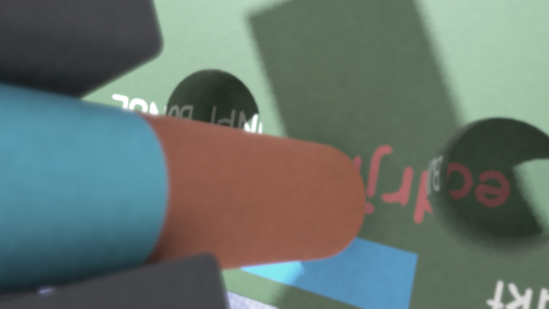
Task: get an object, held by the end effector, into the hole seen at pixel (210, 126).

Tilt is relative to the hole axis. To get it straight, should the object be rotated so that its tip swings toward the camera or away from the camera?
Away from the camera
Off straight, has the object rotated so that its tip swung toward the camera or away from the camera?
Toward the camera
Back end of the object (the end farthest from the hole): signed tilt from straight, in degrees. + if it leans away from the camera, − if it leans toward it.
8°
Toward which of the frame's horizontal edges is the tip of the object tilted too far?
Toward the bottom edge
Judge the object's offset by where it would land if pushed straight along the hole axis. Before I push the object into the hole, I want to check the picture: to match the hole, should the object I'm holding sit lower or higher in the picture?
higher
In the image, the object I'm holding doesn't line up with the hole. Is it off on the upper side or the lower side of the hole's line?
lower
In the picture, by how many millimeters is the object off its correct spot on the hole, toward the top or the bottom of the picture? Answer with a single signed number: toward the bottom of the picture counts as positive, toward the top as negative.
+12.0 mm
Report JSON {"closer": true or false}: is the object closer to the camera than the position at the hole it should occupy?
{"closer": true}
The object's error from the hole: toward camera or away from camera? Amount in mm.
Toward camera, 14.6 mm.
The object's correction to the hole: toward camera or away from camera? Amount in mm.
Away from camera, 14.6 mm.
